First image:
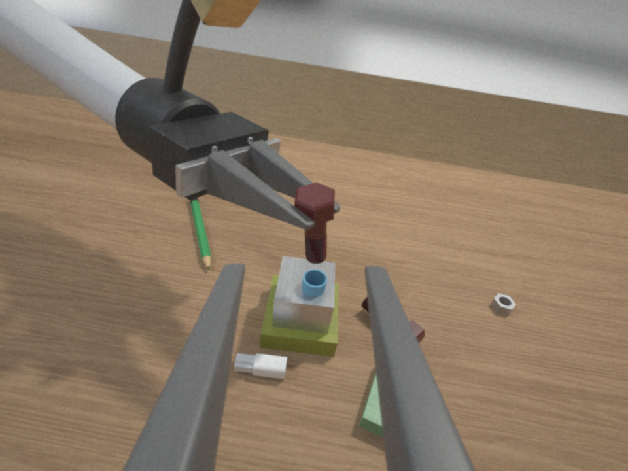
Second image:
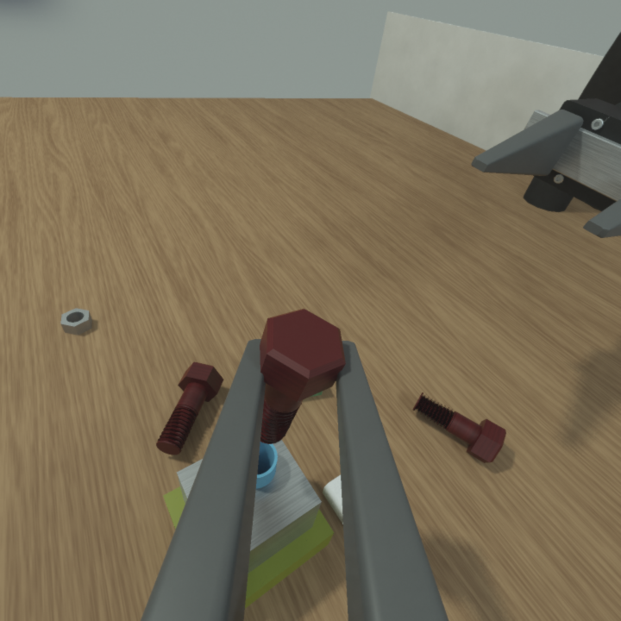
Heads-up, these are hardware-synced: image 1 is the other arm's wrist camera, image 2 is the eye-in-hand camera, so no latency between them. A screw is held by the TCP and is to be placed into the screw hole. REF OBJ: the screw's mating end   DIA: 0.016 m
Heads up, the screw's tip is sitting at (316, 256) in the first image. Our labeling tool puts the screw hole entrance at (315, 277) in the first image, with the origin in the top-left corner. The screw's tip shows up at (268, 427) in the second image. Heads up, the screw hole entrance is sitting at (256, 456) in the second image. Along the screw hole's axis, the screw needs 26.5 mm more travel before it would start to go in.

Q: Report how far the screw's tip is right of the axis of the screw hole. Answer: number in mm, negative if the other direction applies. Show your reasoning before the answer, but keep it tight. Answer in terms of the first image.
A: Lower end at (316, 256), screw hole at (315, 277)
Gap along the axis ≈ 26.5 mm
Pushed straight in, it lands at (312, 281)
Its miss has a component of 2.5 px left
Scale that way ≈ 1.25 px/mm
Offset = 2.5 / 1.25 = 2.0 mm
Answer: -2.0
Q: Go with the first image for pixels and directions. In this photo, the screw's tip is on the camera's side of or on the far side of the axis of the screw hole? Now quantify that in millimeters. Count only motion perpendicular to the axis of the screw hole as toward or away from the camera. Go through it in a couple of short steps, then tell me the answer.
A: The first image: lower end at (316, 256), screw hole at (315, 277)
The second image: lower end at (268, 427), screw hole at (256, 456)
Let g be the gap along the axis, d the offset away from the first image's camera, and s the offset to the right in the first image
s ≈ -2.0 mm
In the first image it looks 15.8 mm out along the axis: 0.7 g + 0.72 d = 15.8
In the second image it looks 4.3 mm across the axis (right is positive): -0.88 d - 0.47 s = 4.3
Solving: g = 26.5 mm, d = -3.8 mm
Answer: 3.8 mm to the camera's side
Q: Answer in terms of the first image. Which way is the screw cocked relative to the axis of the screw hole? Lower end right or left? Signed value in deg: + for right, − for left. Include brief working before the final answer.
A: Lower end at (316, 256)
50 mm back along its center line: (315, 205)
If it were straight, that would be at (325, 201)
The difference has a component of 9.1 px left
At about 1.53 px/mm, that's 9.1 / 1.53 = 5.9 mm
Its top leans asin(5.9 / 50) = 7° that way, so its lower end points right
Answer: 7
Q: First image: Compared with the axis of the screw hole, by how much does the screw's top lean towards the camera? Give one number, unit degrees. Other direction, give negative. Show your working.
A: Lower end at (316, 256)
50 mm back along its center line: (315, 205)
If it were straight, that would be at (325, 201)
The difference has a component of 4.9 px towards the camera
At about 0.86 px/mm, that's 4.9 / 0.86 = 5.7 mm
Its top leans asin(5.7 / 50) = 7° that way, so its lower end points away from the camera
Answer: 7
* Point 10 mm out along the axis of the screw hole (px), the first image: (316, 269)
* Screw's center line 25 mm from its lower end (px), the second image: (282, 395)
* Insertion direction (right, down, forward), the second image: [-0.12, 0.74, 0.66]
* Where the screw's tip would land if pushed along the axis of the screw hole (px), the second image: (265, 456)
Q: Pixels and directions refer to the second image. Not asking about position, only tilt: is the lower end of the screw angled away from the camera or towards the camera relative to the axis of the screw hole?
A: Away
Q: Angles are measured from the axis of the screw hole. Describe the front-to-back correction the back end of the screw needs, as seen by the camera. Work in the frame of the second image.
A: Leaning away from the camera
